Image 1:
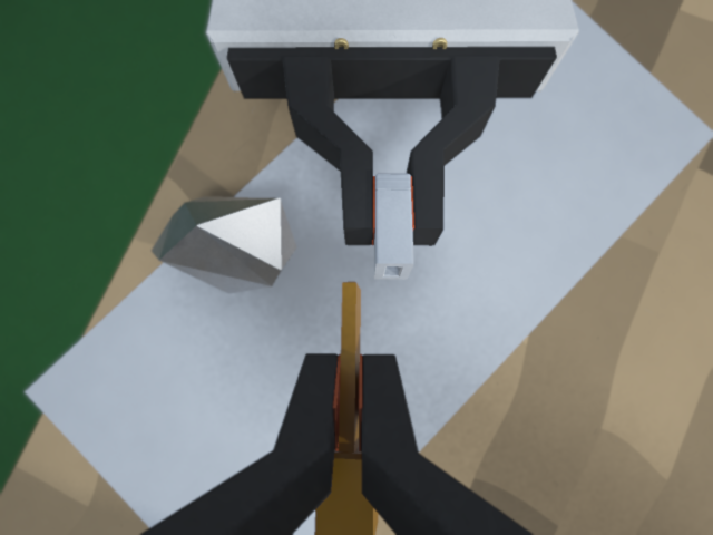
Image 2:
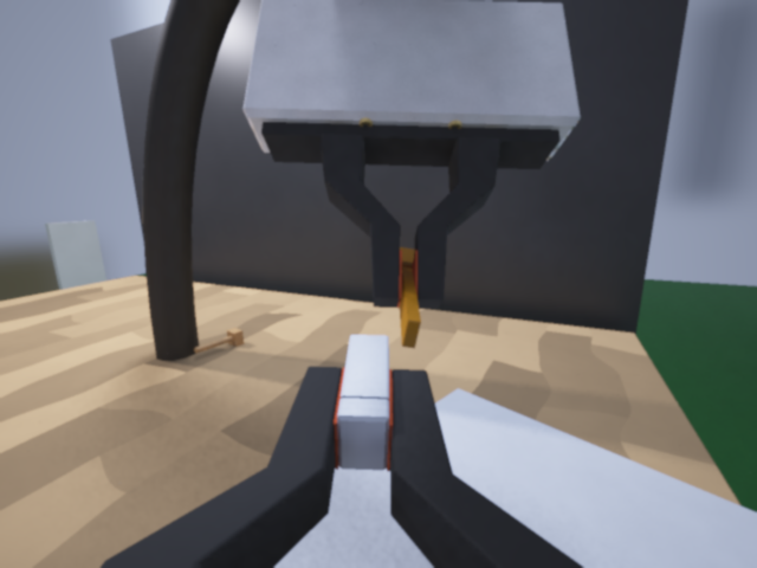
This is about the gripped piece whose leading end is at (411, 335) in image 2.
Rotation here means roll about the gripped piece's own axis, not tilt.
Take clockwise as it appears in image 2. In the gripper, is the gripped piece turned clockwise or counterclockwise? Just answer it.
Clockwise
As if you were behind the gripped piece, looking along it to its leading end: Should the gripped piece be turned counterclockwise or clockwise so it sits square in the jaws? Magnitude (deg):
7° clockwise
